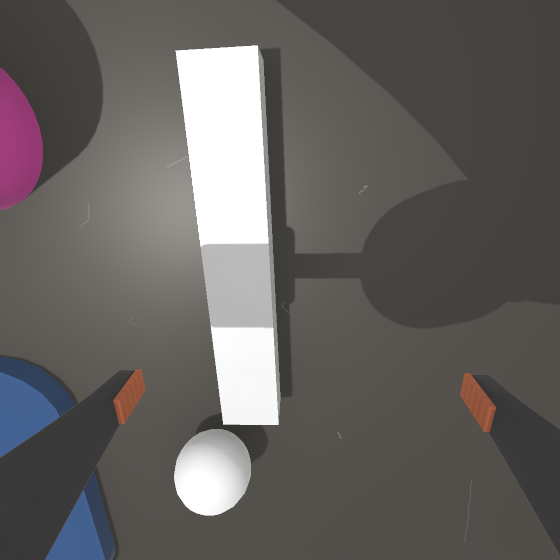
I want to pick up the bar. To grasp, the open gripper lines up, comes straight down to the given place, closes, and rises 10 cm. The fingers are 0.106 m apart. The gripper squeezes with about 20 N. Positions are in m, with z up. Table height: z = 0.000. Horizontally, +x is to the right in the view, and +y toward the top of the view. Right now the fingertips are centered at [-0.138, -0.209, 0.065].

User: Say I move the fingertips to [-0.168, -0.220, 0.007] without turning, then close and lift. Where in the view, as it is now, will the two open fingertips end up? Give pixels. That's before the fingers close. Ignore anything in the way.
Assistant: [137, 325] and [344, 326]

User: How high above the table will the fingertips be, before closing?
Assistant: 0.007 m

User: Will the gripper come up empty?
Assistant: No.

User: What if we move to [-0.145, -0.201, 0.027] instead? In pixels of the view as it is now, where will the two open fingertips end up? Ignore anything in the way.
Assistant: [160, 309] and [407, 310]

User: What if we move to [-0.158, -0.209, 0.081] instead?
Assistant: [56, 410] and [414, 417]

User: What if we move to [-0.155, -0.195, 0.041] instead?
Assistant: [122, 309] and [394, 310]

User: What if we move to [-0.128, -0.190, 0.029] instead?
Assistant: [196, 288] and [457, 288]
